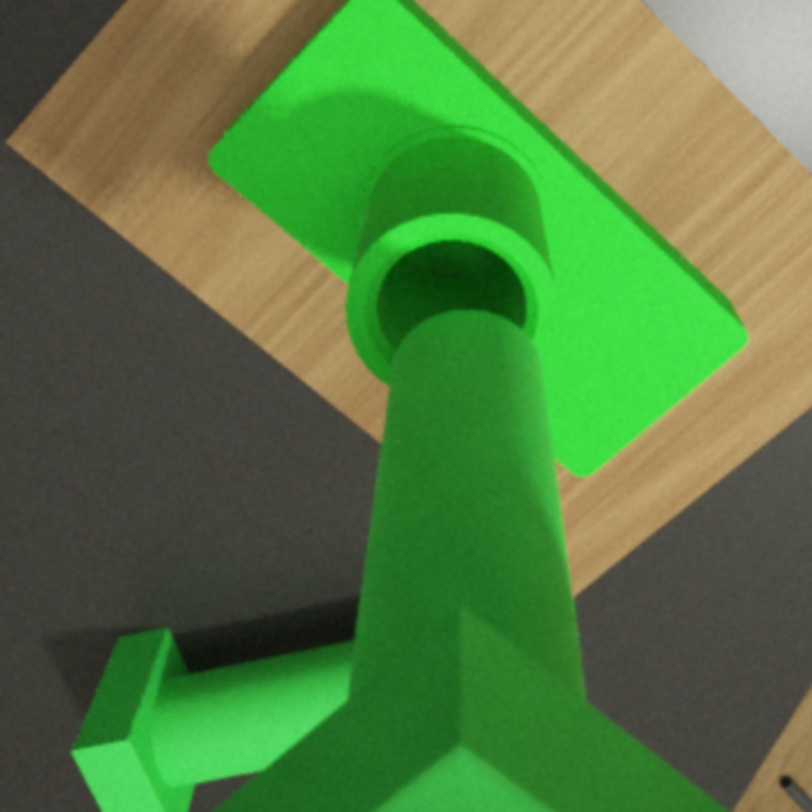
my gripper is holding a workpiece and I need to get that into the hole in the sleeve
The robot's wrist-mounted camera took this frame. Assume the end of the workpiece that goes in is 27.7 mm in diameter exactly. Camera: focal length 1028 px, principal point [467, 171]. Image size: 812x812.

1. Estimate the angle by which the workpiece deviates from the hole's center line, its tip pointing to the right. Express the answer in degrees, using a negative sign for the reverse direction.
0
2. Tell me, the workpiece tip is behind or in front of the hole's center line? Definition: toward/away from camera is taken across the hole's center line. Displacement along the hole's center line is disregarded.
Behind
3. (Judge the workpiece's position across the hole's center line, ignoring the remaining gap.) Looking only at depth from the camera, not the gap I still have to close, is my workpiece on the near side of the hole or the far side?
It's on the far side.
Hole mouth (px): [451, 313]
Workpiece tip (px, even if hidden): [466, 372]
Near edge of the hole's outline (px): [452, 243]
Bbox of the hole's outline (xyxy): [375, 244, 527, 379]
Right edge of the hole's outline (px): [527, 314]
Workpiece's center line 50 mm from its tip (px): [466, 561]
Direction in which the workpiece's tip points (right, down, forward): [0.00, -0.34, 0.94]
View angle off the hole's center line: 28 degrees
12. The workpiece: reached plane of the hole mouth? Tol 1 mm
No
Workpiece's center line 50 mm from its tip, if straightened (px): [466, 561]
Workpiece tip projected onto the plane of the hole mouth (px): [466, 347]
